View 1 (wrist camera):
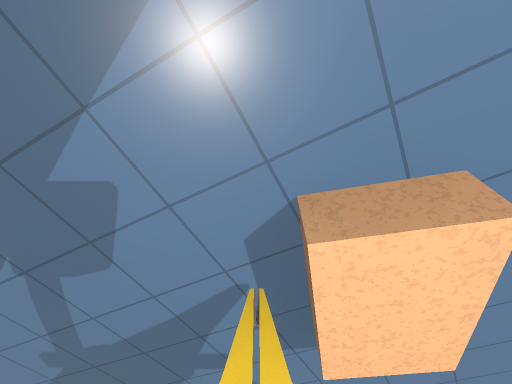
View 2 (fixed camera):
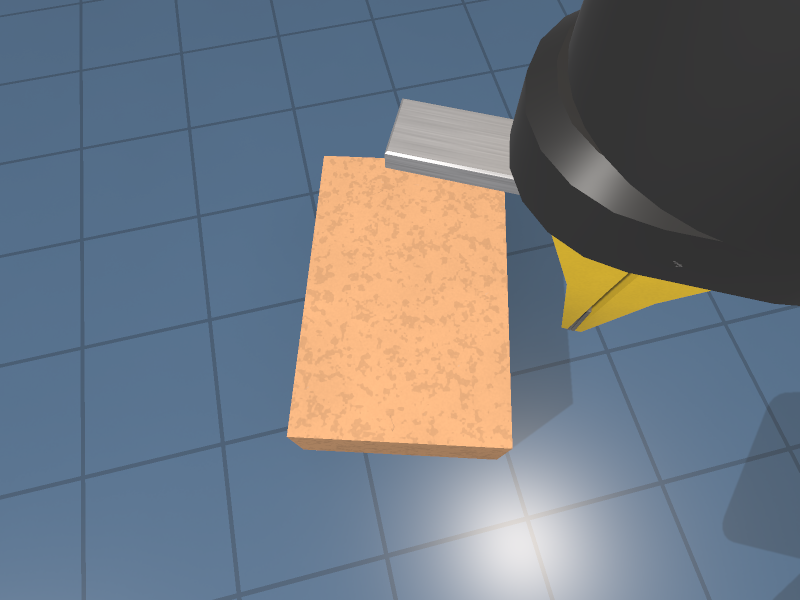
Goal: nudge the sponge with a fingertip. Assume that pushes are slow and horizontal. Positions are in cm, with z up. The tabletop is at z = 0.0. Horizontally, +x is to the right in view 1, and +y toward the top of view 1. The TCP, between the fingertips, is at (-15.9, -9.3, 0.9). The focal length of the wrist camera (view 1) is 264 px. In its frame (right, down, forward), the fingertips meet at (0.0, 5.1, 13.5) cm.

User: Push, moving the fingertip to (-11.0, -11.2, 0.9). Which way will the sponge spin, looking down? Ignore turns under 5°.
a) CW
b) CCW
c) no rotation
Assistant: b
